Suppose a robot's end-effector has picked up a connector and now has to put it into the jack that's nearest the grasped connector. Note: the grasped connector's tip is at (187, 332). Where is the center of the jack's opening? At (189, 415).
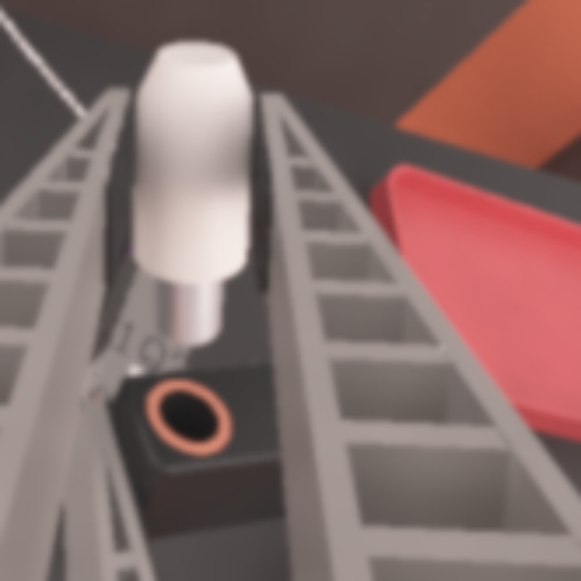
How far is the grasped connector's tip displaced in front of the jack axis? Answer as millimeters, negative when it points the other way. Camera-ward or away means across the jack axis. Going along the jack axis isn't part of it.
2
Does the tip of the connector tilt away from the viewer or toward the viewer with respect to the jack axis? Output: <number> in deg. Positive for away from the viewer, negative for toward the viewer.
-1.6
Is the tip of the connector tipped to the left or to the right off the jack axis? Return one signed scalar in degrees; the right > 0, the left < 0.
18.5
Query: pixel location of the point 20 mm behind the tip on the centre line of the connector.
(191, 217)
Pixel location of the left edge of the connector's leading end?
(165, 328)
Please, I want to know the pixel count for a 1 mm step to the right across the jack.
6.2
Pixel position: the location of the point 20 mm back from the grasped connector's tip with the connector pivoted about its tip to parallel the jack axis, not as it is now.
(230, 231)
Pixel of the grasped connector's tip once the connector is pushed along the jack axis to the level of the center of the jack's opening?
(154, 409)
